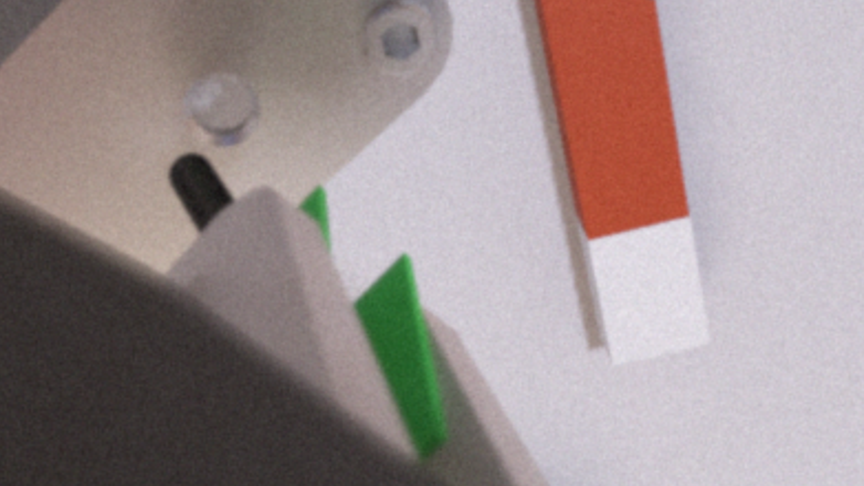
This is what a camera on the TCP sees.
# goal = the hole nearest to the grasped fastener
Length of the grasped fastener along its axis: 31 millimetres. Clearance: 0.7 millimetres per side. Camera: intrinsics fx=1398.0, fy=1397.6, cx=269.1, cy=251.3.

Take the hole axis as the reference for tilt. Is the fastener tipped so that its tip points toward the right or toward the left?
Its tip points toward the left.
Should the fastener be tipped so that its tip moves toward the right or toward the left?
Its tip should move toward the right.
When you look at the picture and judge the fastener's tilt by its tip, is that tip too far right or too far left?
The tip is too far left.
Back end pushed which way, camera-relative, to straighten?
Away from the camera.
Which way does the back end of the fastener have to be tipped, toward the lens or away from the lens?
Away from the lens
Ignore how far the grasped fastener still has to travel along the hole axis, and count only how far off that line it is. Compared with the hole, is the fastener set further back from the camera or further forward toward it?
Further back
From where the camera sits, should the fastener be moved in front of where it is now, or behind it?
in front
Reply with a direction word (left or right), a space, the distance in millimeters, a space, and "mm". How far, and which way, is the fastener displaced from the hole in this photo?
left 2.1 mm
